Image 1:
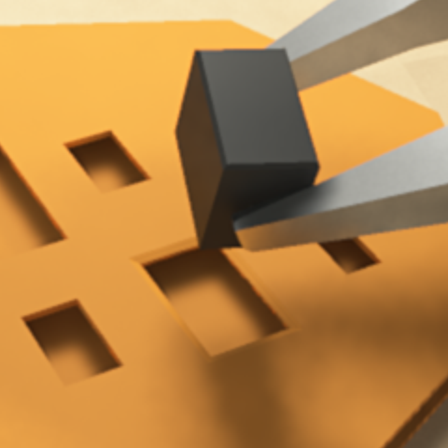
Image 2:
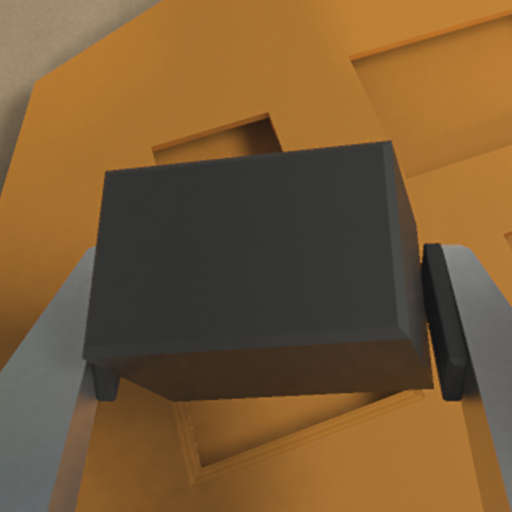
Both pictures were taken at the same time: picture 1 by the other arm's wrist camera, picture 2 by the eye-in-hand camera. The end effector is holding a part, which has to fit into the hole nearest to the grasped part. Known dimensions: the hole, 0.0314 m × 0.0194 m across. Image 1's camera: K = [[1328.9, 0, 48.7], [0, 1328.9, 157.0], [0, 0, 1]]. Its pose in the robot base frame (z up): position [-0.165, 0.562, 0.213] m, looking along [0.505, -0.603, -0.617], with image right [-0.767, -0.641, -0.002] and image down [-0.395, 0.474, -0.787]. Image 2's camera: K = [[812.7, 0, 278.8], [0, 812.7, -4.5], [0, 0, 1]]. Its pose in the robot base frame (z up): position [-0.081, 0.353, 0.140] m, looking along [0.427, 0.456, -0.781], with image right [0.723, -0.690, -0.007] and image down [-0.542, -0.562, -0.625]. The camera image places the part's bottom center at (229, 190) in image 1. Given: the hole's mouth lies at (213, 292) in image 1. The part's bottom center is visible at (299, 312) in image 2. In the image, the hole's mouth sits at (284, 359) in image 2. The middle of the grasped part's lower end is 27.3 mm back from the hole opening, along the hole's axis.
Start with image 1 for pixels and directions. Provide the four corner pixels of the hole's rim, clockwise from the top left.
(140, 261), (214, 236), (290, 325), (211, 353)
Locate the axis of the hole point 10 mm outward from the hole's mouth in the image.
(216, 258)
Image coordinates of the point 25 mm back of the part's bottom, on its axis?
(254, 110)
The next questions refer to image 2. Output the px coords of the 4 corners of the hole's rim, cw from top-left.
(167, 330), (357, 265), (407, 388), (200, 467)
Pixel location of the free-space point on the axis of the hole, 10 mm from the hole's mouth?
(284, 339)
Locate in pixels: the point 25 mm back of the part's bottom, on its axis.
(244, 249)
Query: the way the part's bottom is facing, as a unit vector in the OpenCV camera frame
[0.23, 0.56, 0.80]
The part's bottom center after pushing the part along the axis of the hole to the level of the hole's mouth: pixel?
(297, 371)
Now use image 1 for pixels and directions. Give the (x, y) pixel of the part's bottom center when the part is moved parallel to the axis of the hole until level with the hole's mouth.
(219, 285)
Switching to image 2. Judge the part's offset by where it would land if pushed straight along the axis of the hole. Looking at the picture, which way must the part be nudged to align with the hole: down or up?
Up
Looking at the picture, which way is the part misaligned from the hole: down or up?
Down
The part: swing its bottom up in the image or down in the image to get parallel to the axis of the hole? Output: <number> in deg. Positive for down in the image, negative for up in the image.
4
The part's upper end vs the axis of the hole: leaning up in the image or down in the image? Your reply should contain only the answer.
Down
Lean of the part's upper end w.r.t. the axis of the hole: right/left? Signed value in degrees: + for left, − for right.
13
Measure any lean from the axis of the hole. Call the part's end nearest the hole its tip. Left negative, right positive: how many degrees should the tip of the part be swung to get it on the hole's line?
-13°
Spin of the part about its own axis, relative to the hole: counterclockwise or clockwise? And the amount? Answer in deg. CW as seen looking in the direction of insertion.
Clockwise, 19°
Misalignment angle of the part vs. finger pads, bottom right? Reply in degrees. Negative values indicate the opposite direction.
14
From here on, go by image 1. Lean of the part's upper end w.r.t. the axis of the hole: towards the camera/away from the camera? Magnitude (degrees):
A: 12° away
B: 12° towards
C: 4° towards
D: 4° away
B
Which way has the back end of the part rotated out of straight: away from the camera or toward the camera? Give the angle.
Toward the camera, 12°
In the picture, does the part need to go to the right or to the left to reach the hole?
It needs to go to the left.
